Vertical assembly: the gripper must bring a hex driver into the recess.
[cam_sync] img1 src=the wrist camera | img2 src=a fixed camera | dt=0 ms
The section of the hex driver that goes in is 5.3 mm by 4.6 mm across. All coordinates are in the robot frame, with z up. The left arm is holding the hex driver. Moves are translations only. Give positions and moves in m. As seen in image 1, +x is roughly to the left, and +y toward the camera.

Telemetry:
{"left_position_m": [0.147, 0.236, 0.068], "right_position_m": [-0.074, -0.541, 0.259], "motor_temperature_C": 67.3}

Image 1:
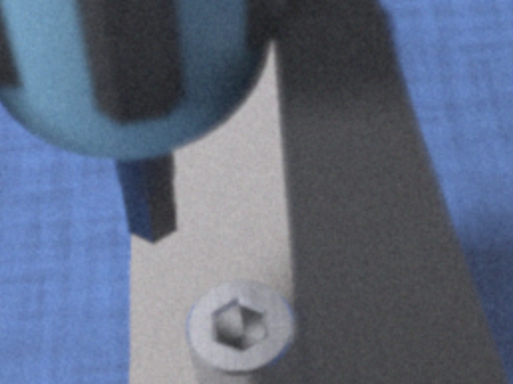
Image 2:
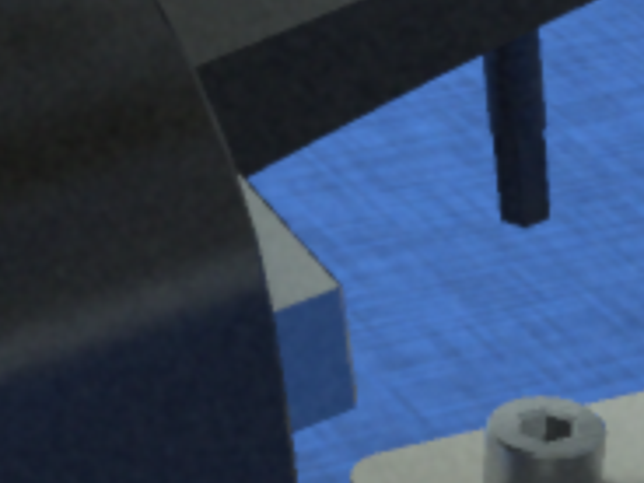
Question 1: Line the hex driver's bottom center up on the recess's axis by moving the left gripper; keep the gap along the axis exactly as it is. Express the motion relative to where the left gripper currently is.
[-0.006, 0.000, 0.000]

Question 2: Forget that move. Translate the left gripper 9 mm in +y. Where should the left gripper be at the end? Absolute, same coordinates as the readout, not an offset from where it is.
[0.147, 0.245, 0.068]
